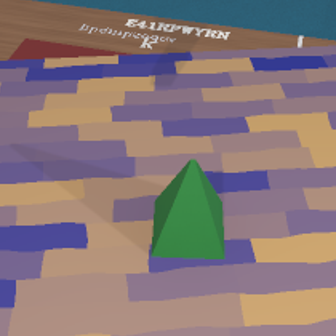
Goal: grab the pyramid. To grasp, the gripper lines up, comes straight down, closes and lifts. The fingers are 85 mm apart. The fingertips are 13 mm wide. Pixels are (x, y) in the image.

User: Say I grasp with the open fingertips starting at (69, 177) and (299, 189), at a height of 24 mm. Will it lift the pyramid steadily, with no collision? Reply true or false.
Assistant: true
